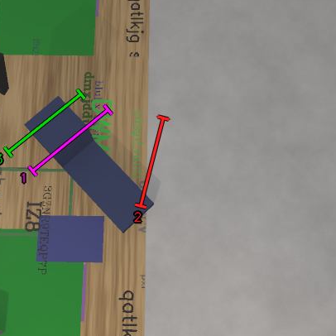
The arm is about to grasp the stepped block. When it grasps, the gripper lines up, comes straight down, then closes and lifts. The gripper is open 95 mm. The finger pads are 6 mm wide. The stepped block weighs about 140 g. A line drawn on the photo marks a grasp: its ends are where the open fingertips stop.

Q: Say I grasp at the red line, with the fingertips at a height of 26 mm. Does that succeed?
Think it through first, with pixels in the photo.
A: Open fingertips: (140, 206) and (163, 118)
Way in: clear.
Between the pads: nothing. They close 13 mm short of it.
Answer: No
